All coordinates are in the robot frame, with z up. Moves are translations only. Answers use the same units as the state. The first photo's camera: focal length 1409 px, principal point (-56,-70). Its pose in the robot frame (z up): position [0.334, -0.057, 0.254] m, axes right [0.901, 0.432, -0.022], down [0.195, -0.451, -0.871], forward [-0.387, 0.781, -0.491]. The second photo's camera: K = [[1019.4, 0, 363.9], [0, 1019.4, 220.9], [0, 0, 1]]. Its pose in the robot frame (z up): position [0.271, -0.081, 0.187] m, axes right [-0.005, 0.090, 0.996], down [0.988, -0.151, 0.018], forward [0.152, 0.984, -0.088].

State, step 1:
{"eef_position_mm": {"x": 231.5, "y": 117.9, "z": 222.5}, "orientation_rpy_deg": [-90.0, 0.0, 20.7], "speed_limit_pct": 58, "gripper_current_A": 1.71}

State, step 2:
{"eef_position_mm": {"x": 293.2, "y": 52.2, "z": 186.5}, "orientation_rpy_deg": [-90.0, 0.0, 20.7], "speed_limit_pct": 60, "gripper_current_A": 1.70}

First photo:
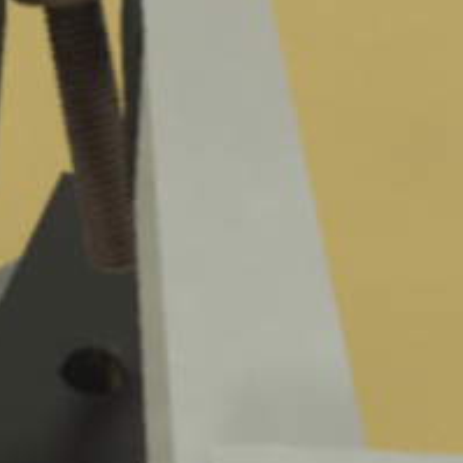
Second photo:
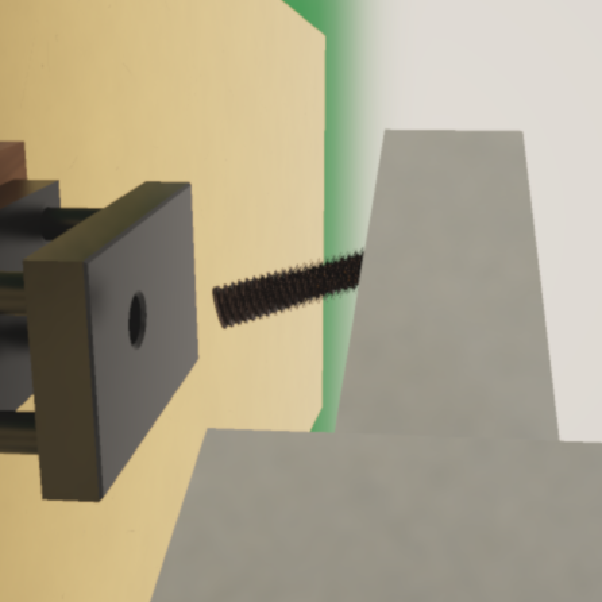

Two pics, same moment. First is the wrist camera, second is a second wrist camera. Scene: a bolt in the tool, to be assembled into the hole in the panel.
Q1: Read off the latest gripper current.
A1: 1.70 A
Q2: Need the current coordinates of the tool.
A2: {"x": 293.2, "y": 52.2, "z": 186.5}
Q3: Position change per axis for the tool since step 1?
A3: {"x": 61.7, "y": -65.7, "z": -36.0}
